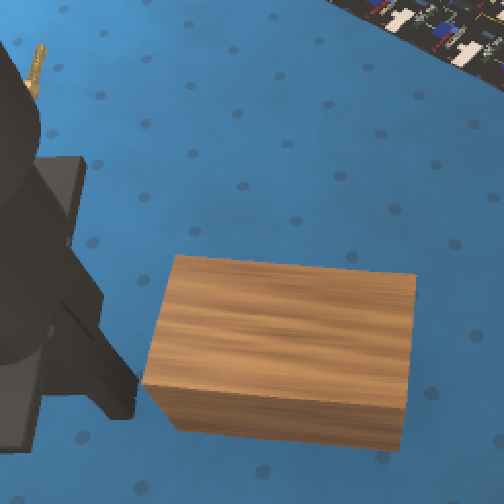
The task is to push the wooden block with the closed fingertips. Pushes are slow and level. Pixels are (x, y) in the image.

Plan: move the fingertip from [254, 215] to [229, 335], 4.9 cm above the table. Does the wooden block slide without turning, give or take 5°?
No.

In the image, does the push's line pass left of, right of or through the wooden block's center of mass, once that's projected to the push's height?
Left of it
